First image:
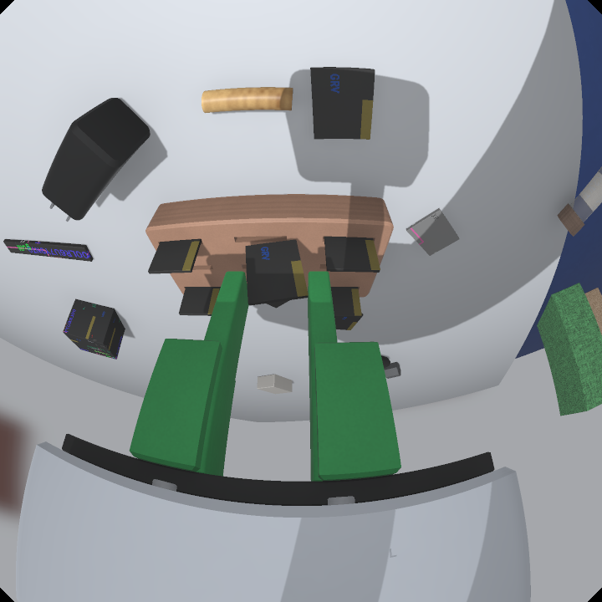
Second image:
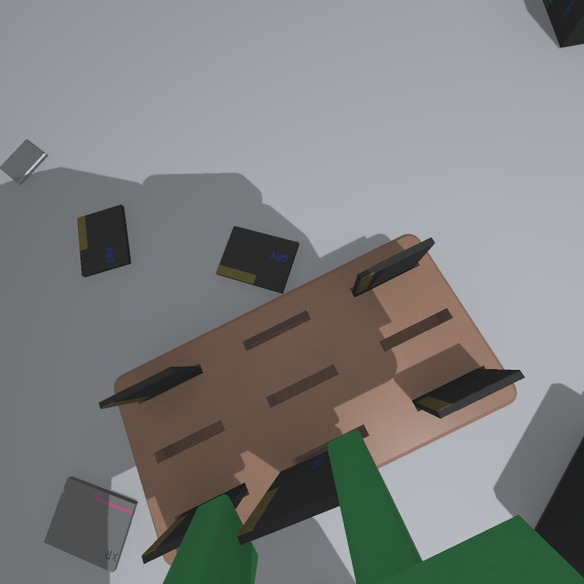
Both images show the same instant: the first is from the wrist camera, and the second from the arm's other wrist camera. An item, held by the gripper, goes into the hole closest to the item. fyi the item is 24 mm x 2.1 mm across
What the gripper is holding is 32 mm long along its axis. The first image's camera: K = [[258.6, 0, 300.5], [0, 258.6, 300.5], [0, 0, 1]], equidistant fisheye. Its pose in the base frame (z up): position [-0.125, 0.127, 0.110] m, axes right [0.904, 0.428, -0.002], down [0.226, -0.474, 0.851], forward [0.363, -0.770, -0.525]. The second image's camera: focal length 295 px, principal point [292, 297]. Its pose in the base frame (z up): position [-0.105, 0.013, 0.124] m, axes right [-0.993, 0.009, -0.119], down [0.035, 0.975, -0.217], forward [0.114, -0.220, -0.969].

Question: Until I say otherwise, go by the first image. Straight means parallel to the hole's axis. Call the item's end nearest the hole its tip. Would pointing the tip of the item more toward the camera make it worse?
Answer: No
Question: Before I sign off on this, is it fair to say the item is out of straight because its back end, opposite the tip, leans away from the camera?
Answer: No
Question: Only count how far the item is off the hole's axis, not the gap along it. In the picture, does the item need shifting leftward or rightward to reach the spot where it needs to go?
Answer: It needs shifting leftward.
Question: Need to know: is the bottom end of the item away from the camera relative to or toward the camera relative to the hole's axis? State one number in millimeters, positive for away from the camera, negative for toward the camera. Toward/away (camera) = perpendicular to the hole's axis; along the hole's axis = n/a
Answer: -1.5
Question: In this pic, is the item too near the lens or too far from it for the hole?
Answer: Too near
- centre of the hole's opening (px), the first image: [260, 239]
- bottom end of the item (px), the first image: [270, 243]
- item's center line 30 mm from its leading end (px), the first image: [277, 296]
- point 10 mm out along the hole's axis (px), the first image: [258, 254]
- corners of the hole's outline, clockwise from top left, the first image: [233, 237], [286, 235], [286, 241], [235, 242]
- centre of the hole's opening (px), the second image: [330, 447]
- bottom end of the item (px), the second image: [315, 460]
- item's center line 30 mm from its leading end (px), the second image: [289, 515]
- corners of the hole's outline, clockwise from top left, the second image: [292, 459], [363, 424], [369, 435], [297, 470]
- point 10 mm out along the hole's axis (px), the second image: [330, 456]
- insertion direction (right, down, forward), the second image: [0.12, 0.22, 0.97]
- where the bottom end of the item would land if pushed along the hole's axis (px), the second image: [315, 456]
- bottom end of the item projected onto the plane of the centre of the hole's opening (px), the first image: [271, 238]
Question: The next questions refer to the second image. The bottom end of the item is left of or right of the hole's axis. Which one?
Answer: left
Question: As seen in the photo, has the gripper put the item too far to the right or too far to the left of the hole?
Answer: It has put it too far to the left.
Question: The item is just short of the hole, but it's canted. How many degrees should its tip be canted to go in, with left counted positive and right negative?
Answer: +8°
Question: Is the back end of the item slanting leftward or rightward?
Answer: It slants leftward.
